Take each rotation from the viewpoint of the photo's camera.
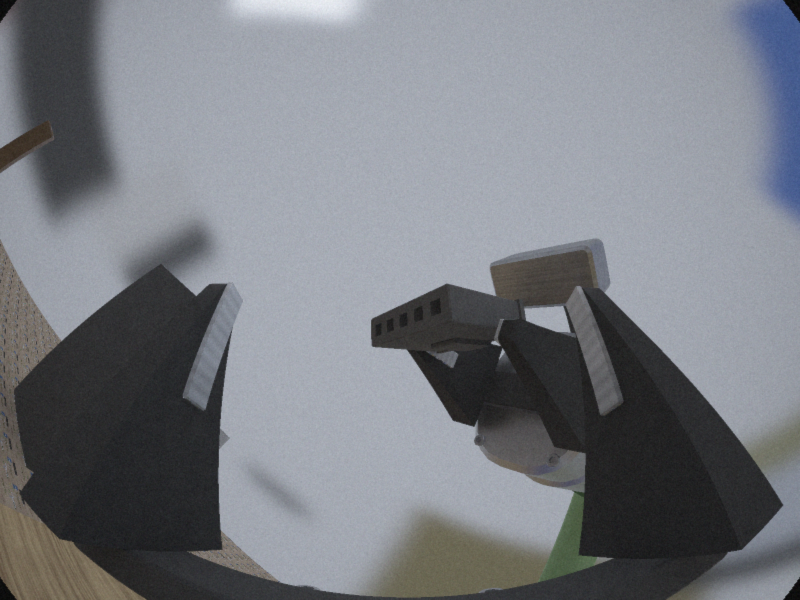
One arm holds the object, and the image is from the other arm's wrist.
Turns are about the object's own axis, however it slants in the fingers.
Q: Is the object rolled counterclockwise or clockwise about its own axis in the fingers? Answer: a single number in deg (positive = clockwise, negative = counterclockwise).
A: -12
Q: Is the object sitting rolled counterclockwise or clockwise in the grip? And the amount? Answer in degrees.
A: 12° counterclockwise
